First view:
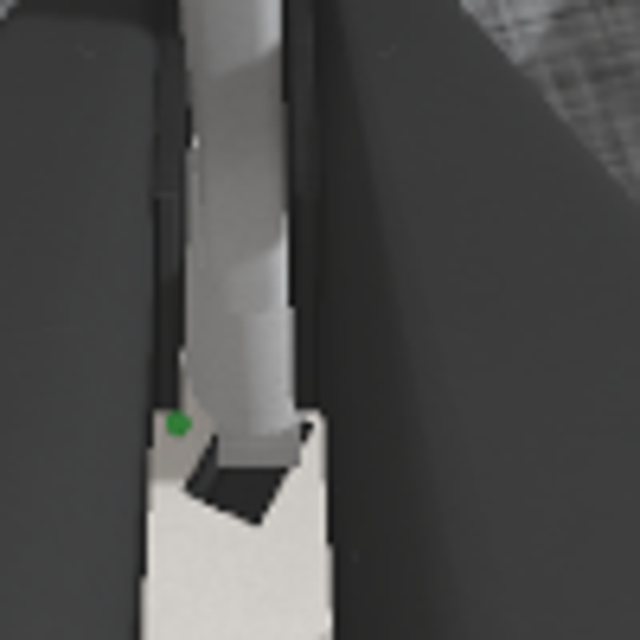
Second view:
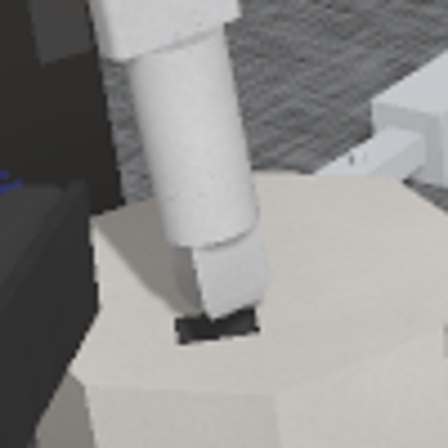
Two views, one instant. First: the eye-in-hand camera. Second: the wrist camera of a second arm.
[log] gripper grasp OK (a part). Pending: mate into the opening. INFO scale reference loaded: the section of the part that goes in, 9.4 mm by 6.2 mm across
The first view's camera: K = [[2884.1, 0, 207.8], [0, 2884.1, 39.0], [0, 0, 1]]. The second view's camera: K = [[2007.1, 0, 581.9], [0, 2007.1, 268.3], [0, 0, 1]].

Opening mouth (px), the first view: (248, 458)
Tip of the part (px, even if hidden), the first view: (261, 422)
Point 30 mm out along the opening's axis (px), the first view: (249, 265)
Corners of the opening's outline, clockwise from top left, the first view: (238, 389), (315, 425), (258, 528), (180, 492)
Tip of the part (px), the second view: (228, 302)
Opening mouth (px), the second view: (216, 325)
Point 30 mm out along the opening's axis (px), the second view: (181, 100)
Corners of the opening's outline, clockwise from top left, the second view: (174, 318), (254, 306), (259, 332), (177, 345)
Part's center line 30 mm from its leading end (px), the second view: (180, 75)
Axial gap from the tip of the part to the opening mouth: 3 mm
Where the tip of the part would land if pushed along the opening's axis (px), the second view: (231, 324)
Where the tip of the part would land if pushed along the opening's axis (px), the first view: (260, 440)
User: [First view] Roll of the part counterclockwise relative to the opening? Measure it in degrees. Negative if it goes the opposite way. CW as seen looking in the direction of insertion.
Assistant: +27
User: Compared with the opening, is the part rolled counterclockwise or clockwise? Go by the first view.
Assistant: Counterclockwise
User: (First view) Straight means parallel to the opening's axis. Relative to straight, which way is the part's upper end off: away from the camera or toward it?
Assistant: Its upper end is off toward the camera.
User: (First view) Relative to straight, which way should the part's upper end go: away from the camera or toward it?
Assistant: Its upper end should go away from the camera.
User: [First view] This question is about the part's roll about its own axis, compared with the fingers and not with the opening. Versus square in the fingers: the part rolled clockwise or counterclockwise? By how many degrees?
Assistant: 0 degrees
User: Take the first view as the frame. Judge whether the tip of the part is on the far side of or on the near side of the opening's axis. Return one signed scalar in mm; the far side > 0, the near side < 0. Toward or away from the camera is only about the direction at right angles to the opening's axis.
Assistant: +2
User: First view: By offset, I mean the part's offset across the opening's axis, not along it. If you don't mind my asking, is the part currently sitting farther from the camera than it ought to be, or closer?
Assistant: farther
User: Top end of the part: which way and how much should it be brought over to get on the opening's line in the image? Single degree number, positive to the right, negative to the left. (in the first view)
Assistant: 2°
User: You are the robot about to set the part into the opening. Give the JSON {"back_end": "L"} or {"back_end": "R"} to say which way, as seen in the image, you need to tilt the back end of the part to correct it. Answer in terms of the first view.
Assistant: {"back_end": "R"}
